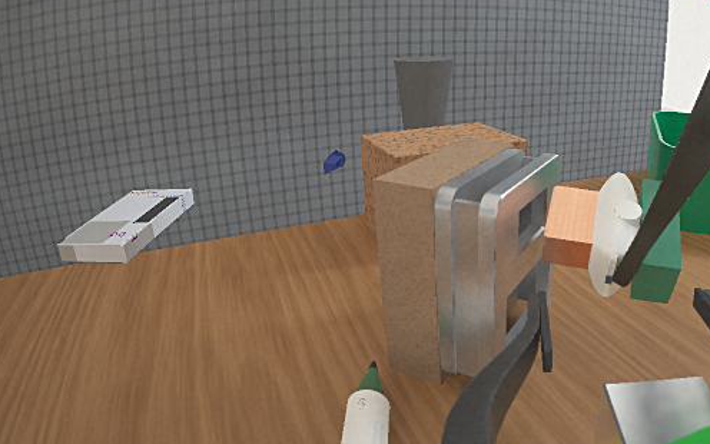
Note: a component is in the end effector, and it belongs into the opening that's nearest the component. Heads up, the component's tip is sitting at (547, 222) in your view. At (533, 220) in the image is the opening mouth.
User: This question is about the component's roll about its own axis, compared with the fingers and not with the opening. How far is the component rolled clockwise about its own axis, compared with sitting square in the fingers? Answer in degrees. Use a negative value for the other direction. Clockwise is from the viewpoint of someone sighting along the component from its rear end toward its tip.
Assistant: -23
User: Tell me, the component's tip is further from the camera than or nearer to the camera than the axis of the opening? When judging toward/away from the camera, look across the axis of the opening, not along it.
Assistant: Further
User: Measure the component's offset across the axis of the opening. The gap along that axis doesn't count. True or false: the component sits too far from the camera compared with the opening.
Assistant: True
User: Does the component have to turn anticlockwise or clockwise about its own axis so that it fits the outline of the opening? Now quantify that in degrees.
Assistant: Clockwise, 23°
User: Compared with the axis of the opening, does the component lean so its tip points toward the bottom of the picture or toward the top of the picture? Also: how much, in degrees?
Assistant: Down, 1°
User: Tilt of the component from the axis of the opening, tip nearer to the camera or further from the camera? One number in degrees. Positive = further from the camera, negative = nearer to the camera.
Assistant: -13
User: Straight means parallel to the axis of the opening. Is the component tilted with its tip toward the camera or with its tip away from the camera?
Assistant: It's tilted 13° with its tip toward the camera.
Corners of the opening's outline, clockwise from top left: (520, 213), (546, 189), (544, 226), (518, 254)
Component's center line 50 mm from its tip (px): (673, 241)
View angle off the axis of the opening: 72°
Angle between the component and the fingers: 73°
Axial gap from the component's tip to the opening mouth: 4.8 mm
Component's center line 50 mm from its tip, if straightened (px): (674, 244)
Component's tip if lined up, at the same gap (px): (545, 222)
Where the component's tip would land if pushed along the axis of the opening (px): (536, 220)
